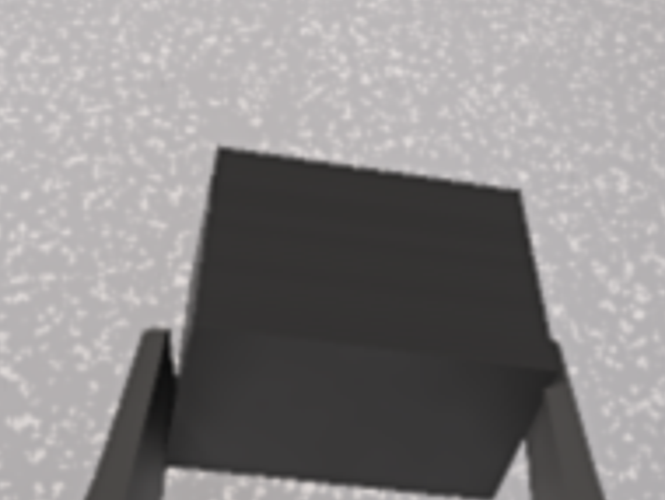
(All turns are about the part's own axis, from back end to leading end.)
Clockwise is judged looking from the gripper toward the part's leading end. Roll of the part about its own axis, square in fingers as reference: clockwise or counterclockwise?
Clockwise

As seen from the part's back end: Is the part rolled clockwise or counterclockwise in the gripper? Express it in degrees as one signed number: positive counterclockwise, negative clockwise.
-11
